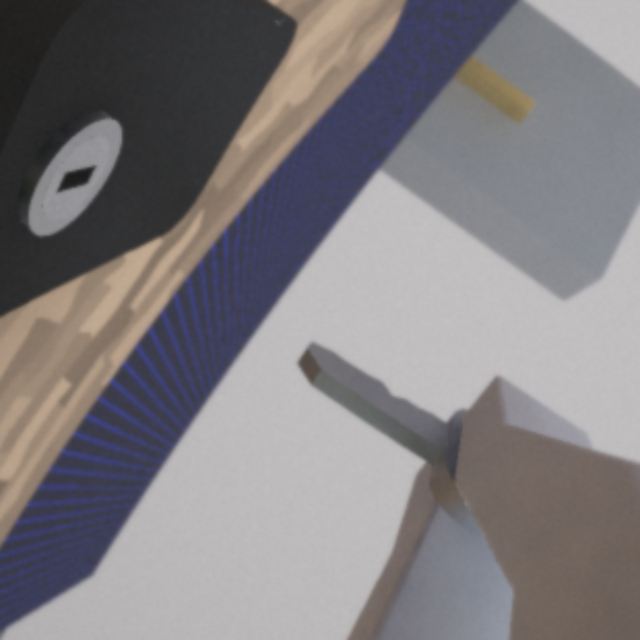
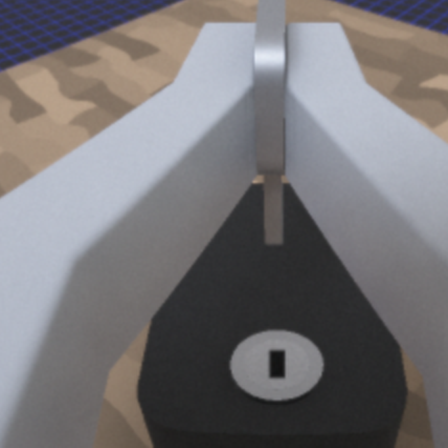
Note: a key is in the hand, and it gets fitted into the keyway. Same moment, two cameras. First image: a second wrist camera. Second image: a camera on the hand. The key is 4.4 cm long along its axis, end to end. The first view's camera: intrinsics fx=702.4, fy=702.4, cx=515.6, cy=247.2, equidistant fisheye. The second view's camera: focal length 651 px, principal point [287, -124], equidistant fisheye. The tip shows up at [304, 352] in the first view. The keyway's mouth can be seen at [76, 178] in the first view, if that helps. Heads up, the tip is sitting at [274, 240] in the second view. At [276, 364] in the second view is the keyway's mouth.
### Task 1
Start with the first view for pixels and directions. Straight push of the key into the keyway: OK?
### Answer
Yes. It's lined up and straight, so slide it straight in.
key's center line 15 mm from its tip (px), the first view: [401, 419]
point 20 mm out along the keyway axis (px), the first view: [187, 267]
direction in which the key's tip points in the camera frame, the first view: [-0.80, -0.58, -0.14]
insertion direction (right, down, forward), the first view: [-0.80, -0.58, -0.14]
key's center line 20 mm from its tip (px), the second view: [272, 149]
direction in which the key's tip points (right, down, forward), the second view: [0.00, 0.97, 0.23]
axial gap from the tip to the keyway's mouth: 39 mm
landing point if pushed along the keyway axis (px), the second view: [276, 363]
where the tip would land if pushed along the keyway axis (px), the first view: [77, 177]
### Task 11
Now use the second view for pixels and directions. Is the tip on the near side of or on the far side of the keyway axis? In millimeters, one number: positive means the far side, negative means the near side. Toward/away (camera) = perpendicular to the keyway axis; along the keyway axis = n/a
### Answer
0
